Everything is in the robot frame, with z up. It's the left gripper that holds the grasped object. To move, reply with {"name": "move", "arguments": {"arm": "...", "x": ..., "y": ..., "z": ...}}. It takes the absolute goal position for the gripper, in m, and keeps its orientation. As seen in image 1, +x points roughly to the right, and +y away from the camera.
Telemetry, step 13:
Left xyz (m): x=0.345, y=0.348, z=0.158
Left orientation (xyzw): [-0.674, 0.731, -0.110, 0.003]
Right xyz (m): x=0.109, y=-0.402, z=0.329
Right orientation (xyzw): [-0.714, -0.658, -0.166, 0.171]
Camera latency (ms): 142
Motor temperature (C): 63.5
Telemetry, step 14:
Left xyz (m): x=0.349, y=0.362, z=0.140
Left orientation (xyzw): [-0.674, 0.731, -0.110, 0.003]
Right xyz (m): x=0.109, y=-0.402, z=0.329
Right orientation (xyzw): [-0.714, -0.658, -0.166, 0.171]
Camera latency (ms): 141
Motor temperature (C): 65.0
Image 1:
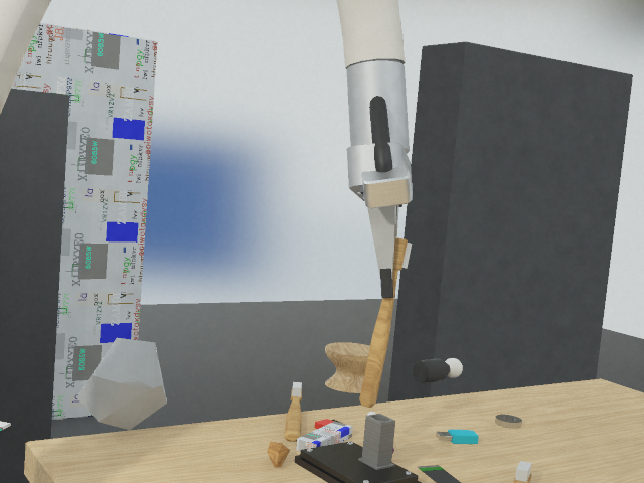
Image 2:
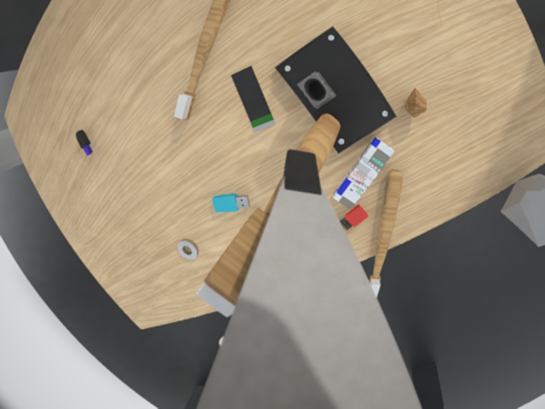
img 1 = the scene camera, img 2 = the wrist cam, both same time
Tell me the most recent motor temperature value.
65.0 C
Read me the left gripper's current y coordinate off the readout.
0.362
